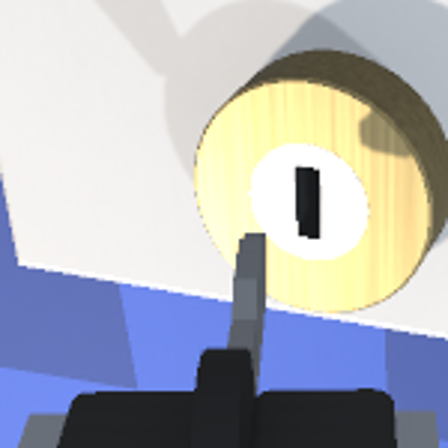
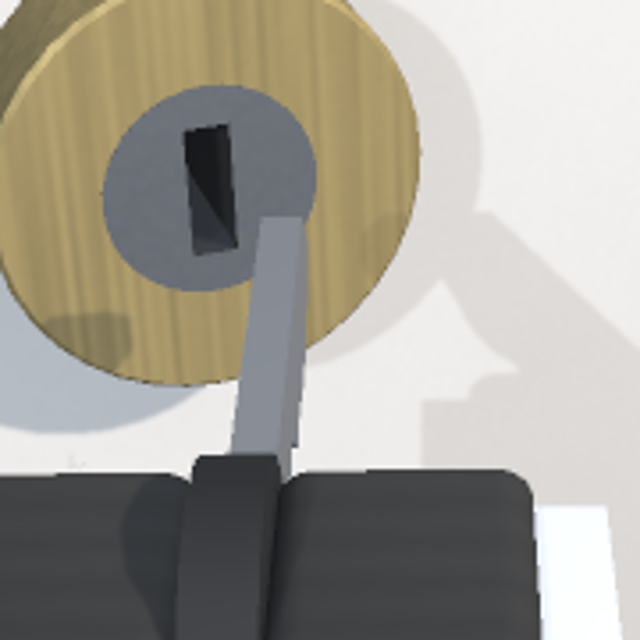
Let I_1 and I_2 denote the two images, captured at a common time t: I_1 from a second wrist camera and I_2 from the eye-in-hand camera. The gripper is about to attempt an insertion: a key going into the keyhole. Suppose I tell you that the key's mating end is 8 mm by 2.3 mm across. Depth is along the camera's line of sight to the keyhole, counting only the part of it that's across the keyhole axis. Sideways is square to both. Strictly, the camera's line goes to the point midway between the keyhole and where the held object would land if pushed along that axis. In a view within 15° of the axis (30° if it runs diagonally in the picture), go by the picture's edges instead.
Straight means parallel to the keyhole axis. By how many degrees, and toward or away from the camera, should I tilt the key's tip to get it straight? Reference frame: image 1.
13 degrees, toward the camera.
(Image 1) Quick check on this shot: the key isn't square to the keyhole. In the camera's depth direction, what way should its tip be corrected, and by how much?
Toward the camera, 13°
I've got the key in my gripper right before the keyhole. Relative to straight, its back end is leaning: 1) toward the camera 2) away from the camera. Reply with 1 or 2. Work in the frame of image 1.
1
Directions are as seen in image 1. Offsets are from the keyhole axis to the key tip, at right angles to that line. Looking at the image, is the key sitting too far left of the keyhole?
Yes
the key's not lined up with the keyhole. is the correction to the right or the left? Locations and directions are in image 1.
to the right
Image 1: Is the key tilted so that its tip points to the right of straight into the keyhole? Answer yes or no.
no
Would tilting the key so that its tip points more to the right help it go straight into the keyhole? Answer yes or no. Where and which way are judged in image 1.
yes
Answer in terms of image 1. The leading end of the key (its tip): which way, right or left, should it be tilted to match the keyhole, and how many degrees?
Right, 15°
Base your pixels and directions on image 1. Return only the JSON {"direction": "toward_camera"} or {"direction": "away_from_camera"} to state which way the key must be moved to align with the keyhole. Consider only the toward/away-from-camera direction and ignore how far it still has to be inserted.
{"direction": "toward_camera"}
